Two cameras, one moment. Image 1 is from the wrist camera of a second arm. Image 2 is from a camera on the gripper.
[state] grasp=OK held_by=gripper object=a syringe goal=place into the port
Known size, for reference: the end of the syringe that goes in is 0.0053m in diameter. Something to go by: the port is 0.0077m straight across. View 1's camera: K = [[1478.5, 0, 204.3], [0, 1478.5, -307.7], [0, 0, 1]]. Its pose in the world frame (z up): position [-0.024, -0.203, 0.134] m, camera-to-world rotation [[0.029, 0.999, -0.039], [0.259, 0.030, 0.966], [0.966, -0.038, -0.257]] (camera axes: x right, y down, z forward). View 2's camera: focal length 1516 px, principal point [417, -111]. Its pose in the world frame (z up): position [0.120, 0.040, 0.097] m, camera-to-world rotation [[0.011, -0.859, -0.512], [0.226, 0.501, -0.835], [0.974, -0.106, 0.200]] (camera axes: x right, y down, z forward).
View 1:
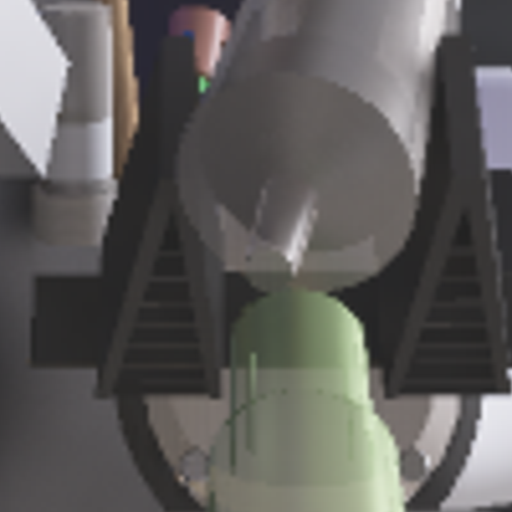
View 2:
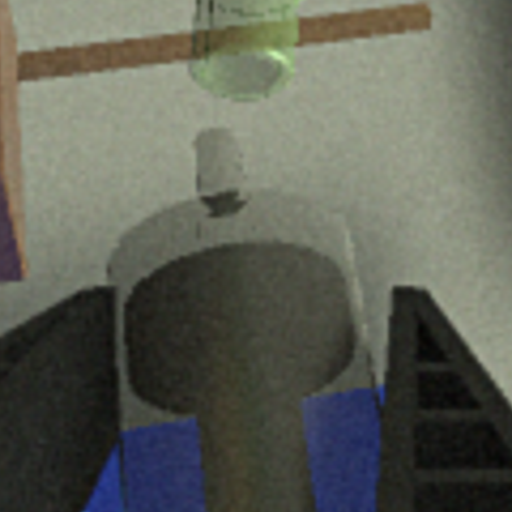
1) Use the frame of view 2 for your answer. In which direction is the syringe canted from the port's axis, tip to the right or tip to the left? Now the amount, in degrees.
10° left
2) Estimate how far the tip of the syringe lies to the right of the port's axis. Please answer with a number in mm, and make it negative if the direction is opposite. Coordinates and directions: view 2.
-1.9
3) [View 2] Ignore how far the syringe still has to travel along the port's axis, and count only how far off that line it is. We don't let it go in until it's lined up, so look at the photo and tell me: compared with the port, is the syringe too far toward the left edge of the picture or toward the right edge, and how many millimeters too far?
Toward the left edge, 1.9 mm
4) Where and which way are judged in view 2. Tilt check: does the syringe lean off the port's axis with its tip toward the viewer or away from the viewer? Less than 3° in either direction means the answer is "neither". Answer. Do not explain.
Away
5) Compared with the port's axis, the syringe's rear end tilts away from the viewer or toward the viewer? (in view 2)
Toward
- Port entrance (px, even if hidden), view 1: [296, 341]
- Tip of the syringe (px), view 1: [269, 271]
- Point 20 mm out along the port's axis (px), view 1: [289, 186]
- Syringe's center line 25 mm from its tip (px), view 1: [312, 123]
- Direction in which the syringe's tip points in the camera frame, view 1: [-0.22, 0.22, -0.95]
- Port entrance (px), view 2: [241, 74]
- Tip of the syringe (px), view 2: [216, 139]
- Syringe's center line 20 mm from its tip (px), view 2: [237, 319]
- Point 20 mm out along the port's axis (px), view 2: [225, 255]
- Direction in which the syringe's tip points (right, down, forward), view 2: [-0.19, -0.71, 0.68]
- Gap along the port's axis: 6.9 mm
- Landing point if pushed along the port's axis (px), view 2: [221, 80]
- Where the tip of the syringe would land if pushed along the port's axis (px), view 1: [270, 329]
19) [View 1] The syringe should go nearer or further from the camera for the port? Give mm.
Further, 1.2 mm.
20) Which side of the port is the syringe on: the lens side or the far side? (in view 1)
the lens side
